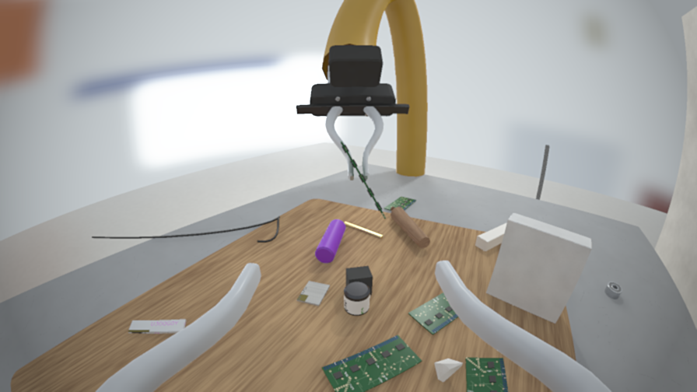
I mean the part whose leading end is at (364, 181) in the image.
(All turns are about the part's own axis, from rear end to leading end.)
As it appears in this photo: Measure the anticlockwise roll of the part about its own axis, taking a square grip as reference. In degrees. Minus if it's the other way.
29
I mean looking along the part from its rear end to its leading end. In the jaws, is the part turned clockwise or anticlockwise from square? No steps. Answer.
Clockwise
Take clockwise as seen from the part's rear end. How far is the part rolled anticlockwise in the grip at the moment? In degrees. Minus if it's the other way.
-29
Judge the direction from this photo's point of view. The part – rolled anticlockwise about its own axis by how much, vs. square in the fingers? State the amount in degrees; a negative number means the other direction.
29
